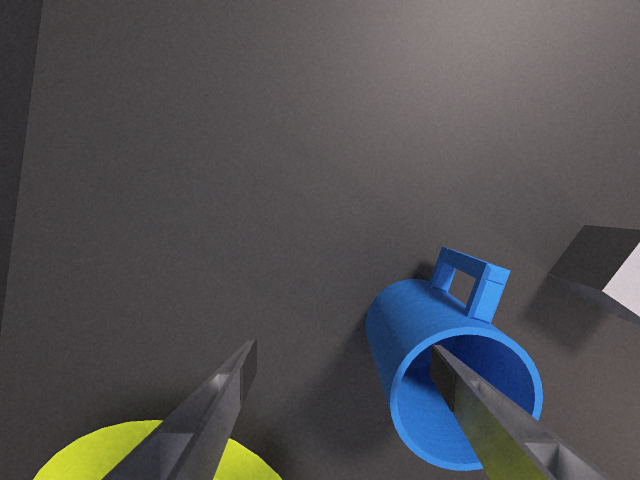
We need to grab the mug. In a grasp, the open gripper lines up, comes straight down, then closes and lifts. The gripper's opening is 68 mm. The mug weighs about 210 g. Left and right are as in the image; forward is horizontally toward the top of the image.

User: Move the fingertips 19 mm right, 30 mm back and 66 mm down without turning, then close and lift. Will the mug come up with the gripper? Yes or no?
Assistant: Yes

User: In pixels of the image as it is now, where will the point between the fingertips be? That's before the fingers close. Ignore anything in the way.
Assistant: (369, 357)
